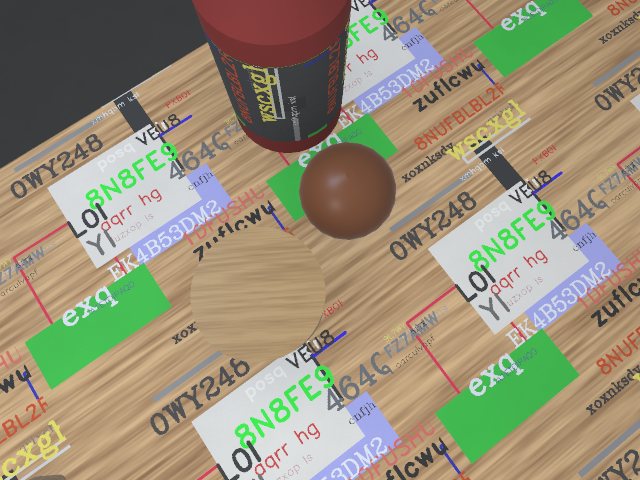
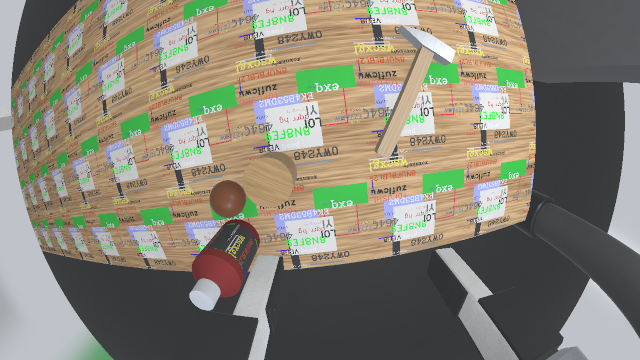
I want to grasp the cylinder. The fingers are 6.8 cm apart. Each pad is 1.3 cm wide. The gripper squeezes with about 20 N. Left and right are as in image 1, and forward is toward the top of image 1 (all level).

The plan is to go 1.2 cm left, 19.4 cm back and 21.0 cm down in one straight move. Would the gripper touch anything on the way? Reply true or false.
true
